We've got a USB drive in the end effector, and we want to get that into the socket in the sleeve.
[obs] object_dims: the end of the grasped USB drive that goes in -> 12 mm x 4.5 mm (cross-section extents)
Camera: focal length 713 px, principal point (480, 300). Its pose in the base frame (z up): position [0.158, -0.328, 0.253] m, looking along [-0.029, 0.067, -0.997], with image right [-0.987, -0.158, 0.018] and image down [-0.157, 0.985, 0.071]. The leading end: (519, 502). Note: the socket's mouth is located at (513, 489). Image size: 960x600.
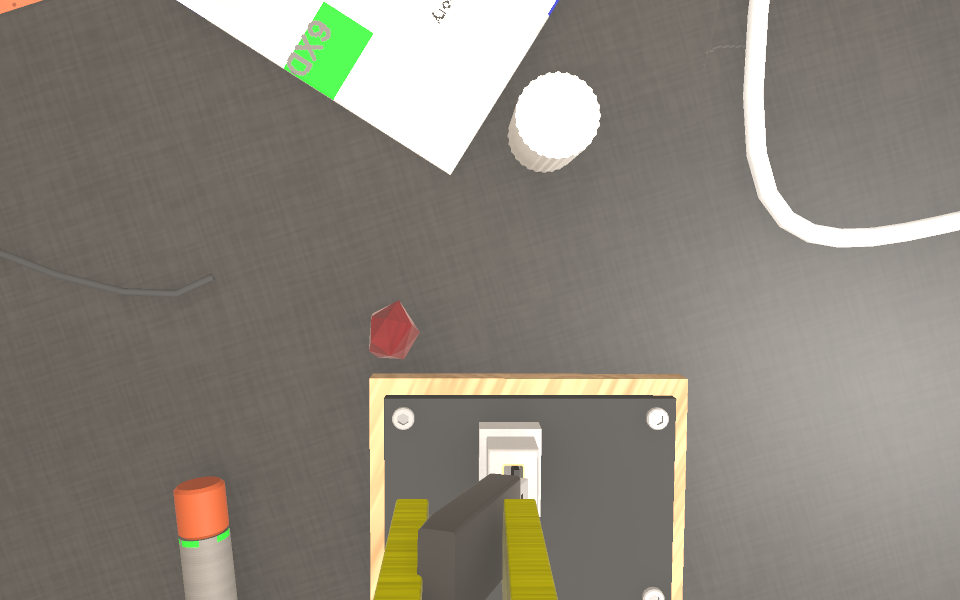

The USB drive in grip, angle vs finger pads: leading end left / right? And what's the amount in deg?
20° right
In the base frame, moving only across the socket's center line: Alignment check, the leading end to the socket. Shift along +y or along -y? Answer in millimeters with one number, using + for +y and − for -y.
0
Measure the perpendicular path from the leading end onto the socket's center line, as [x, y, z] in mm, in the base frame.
[0.8, 0.1, 0.0]
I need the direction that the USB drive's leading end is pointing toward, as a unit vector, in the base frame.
[-0.35, 0.02, -0.94]
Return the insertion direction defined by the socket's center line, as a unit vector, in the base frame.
[0.00, 0.00, -1.00]
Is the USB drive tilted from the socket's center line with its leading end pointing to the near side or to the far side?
Far side
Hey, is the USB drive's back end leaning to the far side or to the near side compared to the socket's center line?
Near side
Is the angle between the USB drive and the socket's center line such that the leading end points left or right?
Right
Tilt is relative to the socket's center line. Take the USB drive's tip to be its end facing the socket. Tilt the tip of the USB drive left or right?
Left
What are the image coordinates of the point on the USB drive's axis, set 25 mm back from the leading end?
(485, 533)
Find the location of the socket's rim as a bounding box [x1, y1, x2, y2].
[503, 465, 522, 513]
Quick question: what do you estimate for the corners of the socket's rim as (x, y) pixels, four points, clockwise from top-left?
(503, 465), (522, 465), (522, 513), (503, 513)
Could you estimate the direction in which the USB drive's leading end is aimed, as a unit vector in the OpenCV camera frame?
[0.33, 0.01, 0.95]
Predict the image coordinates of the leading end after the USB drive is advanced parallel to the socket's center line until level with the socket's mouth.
(516, 489)
